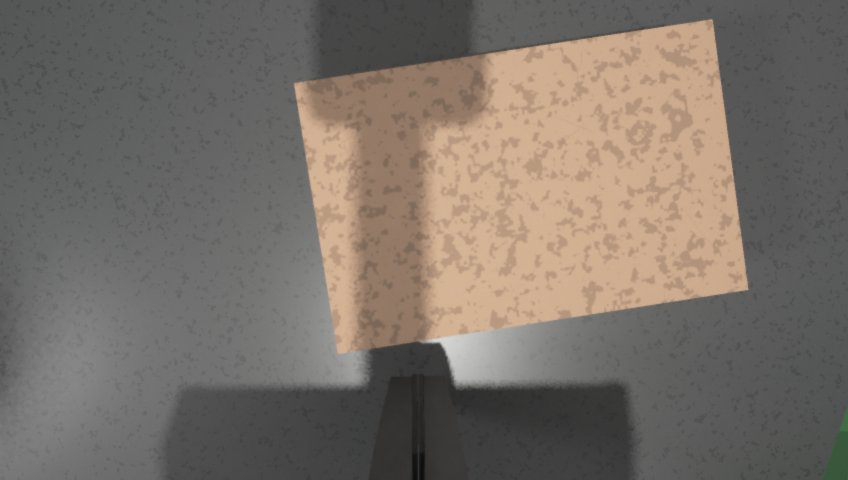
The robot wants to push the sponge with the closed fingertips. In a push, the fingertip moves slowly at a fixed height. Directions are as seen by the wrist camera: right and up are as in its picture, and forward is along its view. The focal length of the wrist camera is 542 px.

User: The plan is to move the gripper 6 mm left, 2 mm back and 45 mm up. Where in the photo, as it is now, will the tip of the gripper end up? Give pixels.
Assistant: [395, 226]

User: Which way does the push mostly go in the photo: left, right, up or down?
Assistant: up

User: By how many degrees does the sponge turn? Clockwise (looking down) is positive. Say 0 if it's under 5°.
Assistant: 27

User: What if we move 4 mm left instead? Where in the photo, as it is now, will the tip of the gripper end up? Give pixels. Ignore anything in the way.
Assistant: [401, 399]
